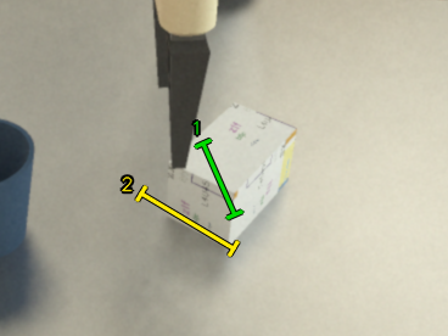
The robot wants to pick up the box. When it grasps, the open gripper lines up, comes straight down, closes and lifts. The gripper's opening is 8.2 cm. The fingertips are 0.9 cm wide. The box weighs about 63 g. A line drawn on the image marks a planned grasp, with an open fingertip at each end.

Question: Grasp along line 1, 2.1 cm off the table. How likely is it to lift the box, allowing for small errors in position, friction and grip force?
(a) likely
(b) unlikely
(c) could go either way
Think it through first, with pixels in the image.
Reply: Open fingertips: (203, 143) and (234, 214)
Way in: a finger hits the box at (232, 182).
Answer: b
